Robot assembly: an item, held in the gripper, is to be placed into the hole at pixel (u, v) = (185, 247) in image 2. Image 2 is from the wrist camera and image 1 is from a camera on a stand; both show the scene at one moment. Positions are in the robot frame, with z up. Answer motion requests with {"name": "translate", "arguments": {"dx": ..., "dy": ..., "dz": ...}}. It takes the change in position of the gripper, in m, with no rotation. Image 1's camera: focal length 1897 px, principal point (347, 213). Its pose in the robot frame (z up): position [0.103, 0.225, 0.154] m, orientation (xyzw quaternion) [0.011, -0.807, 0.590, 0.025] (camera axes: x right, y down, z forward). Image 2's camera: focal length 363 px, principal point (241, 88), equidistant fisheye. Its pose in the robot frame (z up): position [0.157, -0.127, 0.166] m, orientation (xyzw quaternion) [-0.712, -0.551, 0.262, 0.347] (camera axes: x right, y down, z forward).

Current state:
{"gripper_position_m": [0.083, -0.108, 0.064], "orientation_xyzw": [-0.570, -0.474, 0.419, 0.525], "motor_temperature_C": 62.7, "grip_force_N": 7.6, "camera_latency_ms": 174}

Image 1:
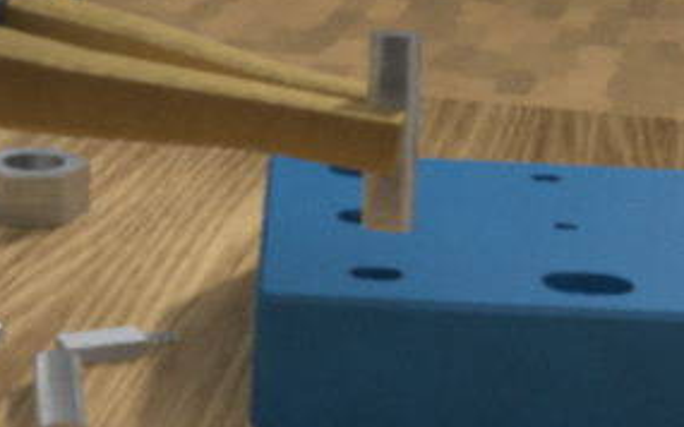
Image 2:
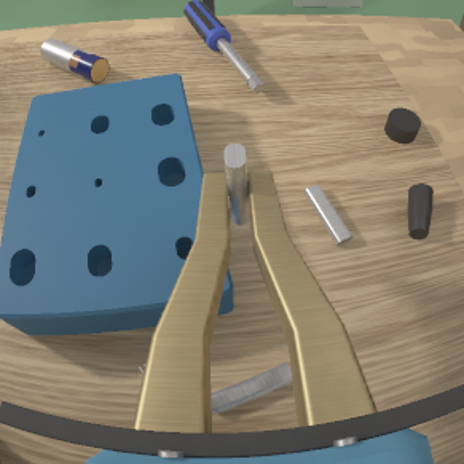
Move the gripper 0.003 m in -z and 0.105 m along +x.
{"name": "translate", "arguments": {"dx": 0.105, "dy": 0.000, "dz": -0.003}}
